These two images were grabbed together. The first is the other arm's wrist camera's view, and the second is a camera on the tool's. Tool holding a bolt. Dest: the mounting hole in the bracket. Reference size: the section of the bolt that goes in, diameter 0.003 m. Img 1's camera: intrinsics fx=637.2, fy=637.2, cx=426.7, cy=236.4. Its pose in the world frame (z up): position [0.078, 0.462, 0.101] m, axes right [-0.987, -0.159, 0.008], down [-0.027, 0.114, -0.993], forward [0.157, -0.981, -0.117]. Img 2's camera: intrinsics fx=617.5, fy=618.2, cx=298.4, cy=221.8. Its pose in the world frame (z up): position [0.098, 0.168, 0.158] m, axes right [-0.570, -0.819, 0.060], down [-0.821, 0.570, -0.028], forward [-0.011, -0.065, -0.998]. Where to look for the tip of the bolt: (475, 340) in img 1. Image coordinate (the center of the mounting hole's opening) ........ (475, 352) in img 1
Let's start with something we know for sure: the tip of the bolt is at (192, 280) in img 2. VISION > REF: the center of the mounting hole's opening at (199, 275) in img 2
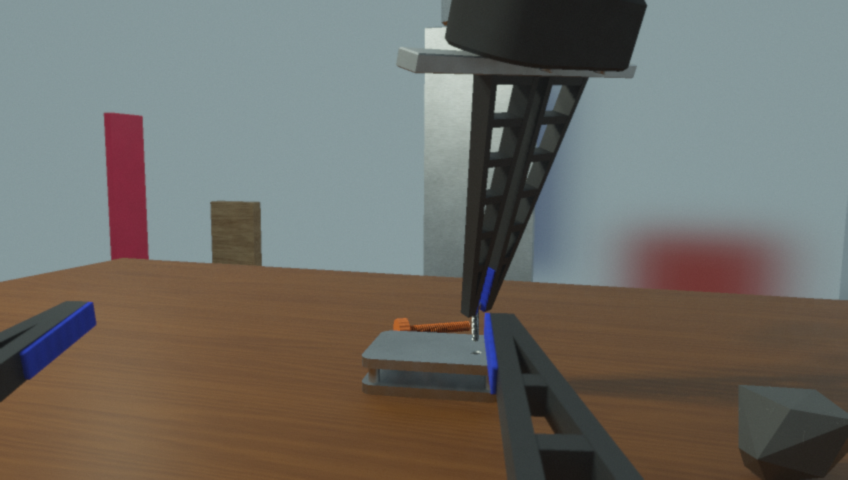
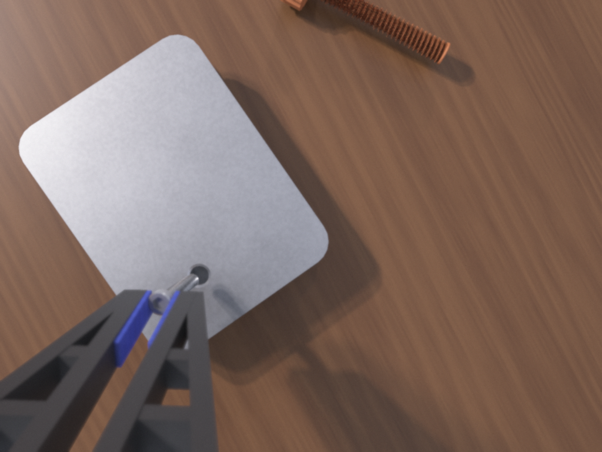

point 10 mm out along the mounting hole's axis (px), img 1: (475, 330)
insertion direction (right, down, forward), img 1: [-0.01, 0.99, 0.12]
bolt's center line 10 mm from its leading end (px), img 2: (176, 291)
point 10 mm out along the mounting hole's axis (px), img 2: (194, 278)
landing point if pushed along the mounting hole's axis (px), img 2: (195, 278)
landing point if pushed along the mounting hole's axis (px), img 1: (475, 353)
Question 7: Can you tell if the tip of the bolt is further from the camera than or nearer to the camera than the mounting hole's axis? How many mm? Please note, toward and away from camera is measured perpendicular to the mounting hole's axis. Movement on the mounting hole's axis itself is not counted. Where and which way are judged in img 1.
nearer, 1.0 mm
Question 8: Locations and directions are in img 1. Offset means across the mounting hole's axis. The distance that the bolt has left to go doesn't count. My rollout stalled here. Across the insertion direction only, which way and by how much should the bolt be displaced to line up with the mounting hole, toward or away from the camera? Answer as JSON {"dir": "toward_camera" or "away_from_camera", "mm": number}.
{"dir": "away_from_camera", "mm": 1.0}
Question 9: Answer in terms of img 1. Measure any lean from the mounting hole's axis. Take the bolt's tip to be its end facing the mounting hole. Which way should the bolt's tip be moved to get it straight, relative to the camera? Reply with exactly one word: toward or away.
toward
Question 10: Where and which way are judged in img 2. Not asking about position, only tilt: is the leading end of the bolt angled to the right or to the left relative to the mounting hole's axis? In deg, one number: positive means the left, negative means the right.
-13
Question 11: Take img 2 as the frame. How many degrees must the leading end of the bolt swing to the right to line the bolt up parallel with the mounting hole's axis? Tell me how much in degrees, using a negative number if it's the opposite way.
-13
